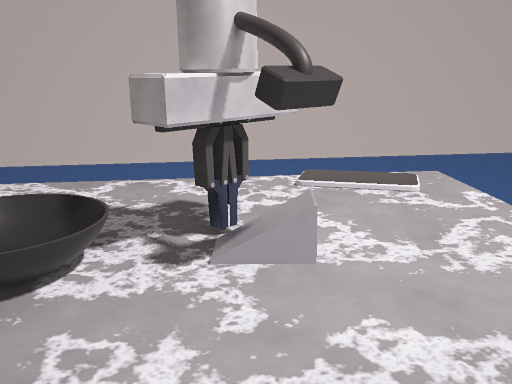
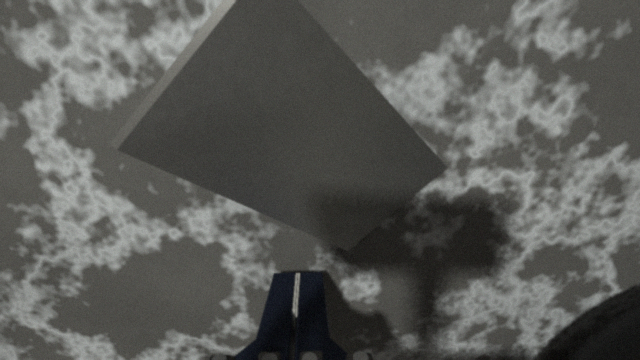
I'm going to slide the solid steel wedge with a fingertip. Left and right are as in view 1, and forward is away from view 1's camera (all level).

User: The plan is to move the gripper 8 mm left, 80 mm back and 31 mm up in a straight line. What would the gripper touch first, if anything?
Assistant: Nothing
